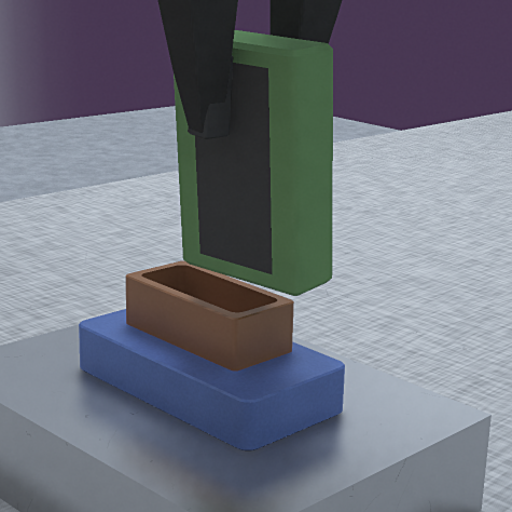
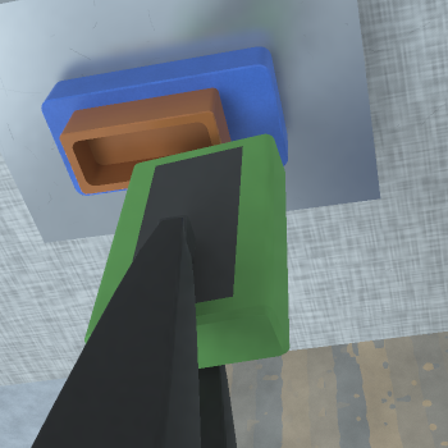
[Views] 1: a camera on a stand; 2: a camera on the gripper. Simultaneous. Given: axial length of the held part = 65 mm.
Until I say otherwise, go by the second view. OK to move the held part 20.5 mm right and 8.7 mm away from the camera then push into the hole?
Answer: Not yet. That move goes the wrong way. Swing the held part's back end 3° towards the camera, pivoting on its leading end. Turn it 5° clockwise, as seen from its back end. Move the held part 20.5 mm left and 8.7 mm away from the camera. Then slide it straight in.
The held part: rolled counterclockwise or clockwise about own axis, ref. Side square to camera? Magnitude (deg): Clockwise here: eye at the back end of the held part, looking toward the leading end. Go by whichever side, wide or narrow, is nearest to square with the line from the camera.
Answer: counterclockwise, 25°
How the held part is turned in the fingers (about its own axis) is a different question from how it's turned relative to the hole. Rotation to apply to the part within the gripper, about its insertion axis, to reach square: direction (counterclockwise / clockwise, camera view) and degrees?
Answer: clockwise, 5°
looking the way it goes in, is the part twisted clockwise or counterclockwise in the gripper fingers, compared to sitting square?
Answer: counterclockwise
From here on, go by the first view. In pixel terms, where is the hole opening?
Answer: (208, 287)
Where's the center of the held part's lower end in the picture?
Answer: (256, 272)
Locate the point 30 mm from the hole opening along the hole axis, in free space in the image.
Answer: (208, 189)
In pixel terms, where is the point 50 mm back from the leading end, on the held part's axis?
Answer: (252, 96)
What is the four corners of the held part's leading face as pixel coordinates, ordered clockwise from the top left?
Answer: (186, 263), (220, 250), (329, 281), (296, 296)
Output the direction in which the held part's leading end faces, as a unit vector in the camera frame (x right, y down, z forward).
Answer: [-0.02, 0.92, 0.39]
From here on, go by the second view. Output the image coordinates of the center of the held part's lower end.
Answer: (209, 168)
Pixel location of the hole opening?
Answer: (144, 155)
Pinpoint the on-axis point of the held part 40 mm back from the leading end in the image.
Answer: (196, 265)
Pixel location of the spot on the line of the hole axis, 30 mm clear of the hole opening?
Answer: (125, 213)
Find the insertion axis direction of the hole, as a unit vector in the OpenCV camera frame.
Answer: [0.06, -0.54, 0.84]
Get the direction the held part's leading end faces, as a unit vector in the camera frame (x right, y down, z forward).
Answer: [0.04, -0.59, 0.81]
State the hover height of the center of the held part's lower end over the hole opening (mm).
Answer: 10.8 mm
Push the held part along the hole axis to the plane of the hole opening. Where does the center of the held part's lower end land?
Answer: (212, 148)
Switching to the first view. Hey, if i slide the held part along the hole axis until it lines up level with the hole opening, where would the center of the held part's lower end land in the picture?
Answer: (255, 308)
